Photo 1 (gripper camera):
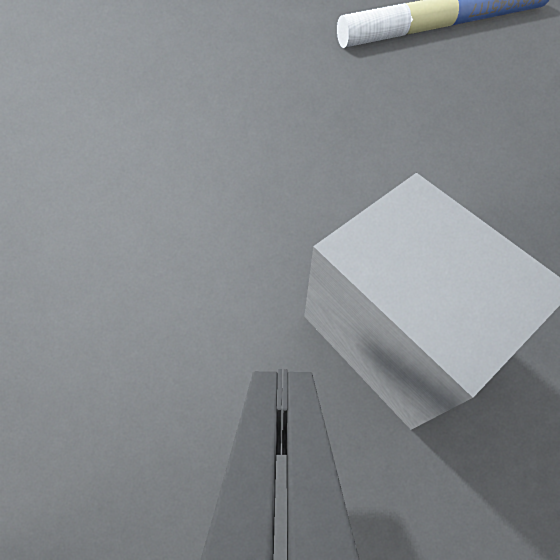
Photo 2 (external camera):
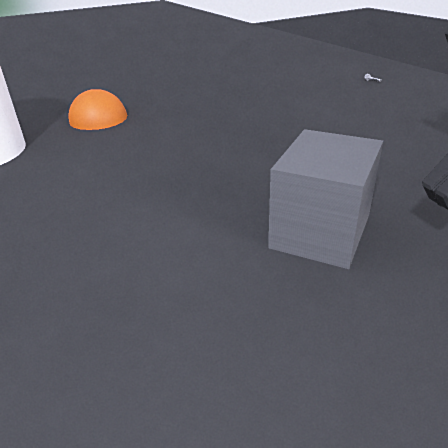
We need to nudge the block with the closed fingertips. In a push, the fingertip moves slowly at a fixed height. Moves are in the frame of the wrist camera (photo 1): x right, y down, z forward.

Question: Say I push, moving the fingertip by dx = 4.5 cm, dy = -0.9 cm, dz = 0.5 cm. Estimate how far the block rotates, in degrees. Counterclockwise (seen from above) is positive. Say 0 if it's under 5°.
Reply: 28

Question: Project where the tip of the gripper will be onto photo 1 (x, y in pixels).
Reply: (453, 351)

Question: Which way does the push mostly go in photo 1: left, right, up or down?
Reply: right

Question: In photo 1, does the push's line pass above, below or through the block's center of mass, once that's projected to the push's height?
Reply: Below it

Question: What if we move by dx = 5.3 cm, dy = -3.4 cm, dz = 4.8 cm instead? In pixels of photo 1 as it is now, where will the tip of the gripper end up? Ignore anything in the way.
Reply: (421, 263)

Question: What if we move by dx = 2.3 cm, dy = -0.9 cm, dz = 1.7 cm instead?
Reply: (358, 342)

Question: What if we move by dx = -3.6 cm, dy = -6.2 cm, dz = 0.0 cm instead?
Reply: (138, 145)

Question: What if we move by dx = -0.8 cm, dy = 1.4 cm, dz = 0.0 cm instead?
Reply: (250, 444)

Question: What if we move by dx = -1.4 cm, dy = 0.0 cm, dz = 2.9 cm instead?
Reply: (240, 365)

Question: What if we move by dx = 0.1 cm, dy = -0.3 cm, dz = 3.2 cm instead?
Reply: (283, 355)

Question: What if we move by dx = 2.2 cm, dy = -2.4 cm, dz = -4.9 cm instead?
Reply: (462, 314)
